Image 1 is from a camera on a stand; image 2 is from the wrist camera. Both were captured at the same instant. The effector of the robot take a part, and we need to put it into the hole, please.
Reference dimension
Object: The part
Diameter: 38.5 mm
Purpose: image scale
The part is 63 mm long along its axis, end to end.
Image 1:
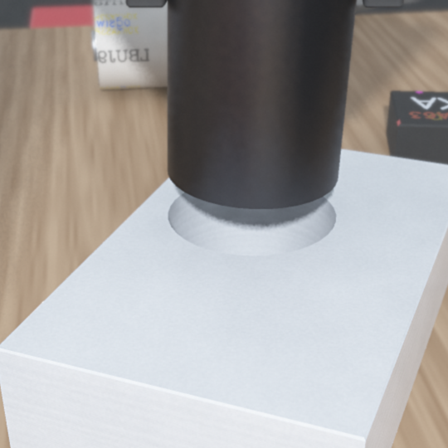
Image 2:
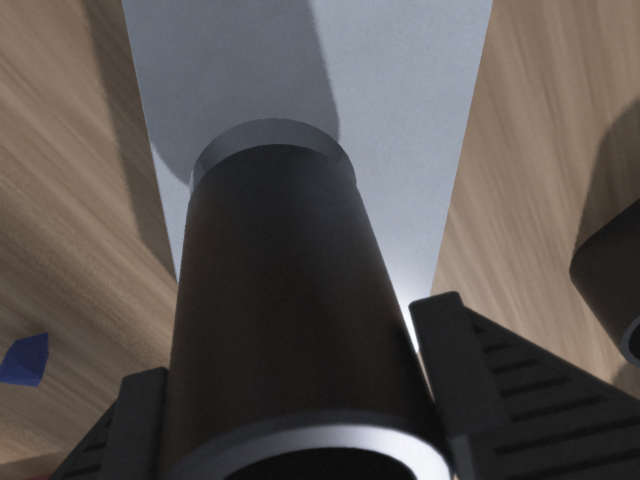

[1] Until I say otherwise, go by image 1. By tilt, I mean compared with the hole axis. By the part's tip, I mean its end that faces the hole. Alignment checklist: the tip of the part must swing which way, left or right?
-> right
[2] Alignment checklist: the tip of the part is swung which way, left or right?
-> left
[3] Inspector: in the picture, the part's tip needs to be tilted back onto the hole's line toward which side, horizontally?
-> Right
